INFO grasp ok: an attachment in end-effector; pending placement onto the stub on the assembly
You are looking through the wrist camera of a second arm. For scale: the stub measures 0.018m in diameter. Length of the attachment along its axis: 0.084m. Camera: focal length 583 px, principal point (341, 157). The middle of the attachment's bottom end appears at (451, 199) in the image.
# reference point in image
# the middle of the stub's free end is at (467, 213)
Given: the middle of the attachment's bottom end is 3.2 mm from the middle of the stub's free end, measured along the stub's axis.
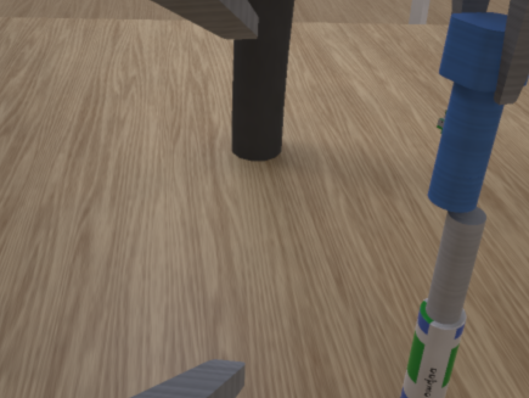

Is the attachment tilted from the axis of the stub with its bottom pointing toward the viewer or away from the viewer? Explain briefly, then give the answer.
If it were straight, the attachment would be seen about 58° from end-on
It's seen about 62° from end-on
Its top leans 62 - 58 = 4° away from the viewer, so its bottom points toward the viewer
Final answer: Toward

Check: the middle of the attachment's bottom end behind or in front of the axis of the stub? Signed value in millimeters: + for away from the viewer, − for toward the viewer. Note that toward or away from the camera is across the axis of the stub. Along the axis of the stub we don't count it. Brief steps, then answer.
Bottom at (451, 199), stub at (467, 213)
Gap along the axis ≈ 3.2 mm
Pushed straight on, it lands at (450, 205)
Its miss has a component of 4.0 px away from the viewer
Scale that way ≈ 1.15 px/mm
Offset = 4.0 / 1.15 = 3.5 mm
Final answer: 3.5

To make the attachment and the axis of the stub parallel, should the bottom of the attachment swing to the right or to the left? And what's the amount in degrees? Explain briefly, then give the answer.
Bottom at (451, 199)
50 mm back along its center line: (477, 99)
If it were straight, that would be at (473, 101)
The difference has a component of 2.6 px to the right
At about 2.39 px/mm, that's 2.6 / 2.39 = 1.1 mm
Its top leans asin(1.1 / 50) = 1° that way, so its bottom points to the left
Final answer: Right, 1 degree

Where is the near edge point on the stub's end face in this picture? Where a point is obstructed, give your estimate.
(464, 224)

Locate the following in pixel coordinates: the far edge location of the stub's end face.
(469, 203)

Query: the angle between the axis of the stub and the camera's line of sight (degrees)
57 degrees

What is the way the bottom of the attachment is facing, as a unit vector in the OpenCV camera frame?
[-0.13, 0.89, 0.44]

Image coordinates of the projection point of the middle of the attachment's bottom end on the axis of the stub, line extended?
(468, 207)
